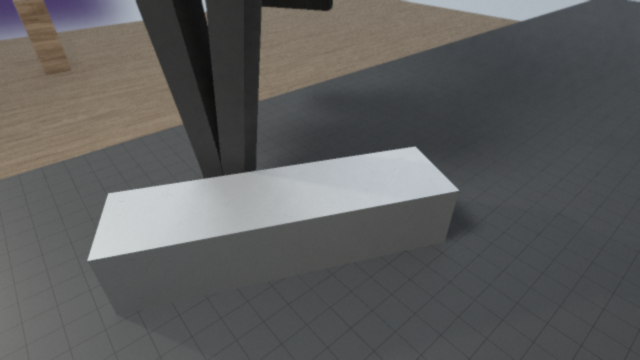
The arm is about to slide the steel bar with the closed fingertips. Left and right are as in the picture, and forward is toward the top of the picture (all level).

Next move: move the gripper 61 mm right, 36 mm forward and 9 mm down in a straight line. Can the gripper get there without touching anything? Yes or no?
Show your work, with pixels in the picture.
Path of the gripper's tip: (233, 178) to (342, 157)
Height above the table: 16 mm to 7 mm
Nothing is in the way.
Answer: Yes
